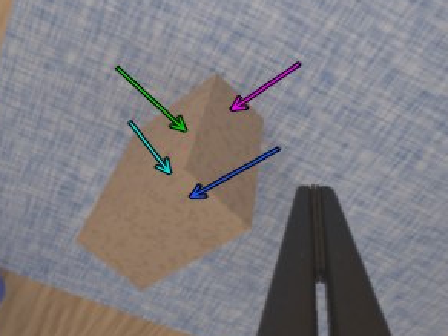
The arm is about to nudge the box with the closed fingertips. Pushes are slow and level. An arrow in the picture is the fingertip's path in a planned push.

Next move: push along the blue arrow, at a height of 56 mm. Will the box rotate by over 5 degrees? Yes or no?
No
